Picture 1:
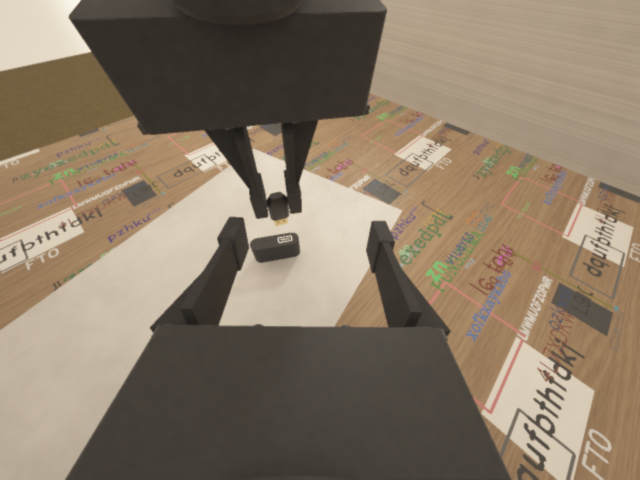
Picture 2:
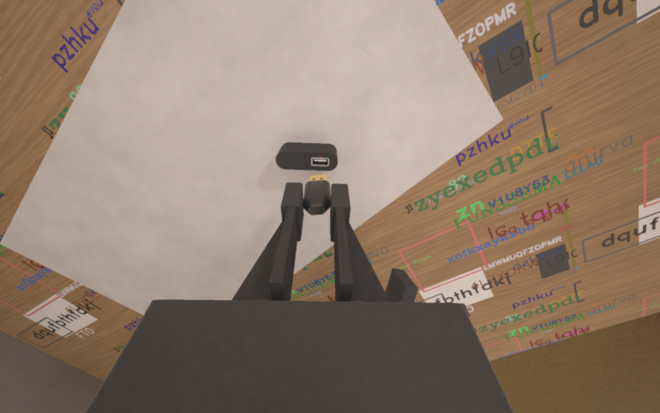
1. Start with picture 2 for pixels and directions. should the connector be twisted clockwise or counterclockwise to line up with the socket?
clockwise
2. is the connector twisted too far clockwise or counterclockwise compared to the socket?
counterclockwise
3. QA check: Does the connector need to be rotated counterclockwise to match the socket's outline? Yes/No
No
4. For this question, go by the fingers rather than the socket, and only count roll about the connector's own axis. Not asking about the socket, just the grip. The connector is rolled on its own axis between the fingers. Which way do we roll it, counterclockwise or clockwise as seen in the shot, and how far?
Clockwise, 7°
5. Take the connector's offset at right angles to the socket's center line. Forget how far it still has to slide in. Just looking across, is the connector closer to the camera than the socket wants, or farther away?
farther away
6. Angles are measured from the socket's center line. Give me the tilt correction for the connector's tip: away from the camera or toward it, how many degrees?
Away from the camera, 6°
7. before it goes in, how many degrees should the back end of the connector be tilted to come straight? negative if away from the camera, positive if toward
+6°
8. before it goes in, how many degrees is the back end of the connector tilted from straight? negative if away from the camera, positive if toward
-6°
